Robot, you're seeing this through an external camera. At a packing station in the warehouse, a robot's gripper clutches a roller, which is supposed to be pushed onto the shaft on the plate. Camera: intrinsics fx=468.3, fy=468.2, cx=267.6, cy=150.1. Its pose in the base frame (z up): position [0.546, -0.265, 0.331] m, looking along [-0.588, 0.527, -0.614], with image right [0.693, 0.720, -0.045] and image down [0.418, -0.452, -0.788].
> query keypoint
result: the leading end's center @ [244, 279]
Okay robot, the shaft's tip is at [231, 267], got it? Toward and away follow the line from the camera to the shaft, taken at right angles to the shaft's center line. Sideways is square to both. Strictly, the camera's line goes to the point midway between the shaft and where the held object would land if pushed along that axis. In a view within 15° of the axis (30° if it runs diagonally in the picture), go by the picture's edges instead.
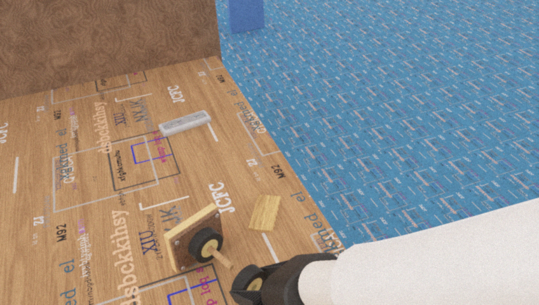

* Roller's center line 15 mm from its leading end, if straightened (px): [252, 286]
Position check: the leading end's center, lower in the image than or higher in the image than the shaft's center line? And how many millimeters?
Lower, 1.0 mm
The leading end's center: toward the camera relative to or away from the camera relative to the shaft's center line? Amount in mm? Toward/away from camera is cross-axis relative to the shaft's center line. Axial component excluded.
Can't tell exactly from this view: somewhere between 5.0 mm toward and 6.0 mm away. I'd look again from closer, or from another side.
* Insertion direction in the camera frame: [-0.69, -0.42, 0.59]
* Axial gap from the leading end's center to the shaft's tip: 23.3 mm
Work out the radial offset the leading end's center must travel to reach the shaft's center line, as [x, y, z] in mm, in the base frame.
[0.0, -0.1, 2.7]
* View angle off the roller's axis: 61 deg
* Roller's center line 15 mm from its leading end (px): [252, 286]
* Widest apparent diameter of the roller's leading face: 38 px
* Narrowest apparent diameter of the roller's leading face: 18 px
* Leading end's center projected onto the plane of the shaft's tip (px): [232, 269]
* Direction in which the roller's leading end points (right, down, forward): [-0.71, -0.40, 0.57]
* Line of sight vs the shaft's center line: 59 deg
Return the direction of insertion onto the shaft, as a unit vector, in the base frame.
[-1.00, 0.00, 0.00]
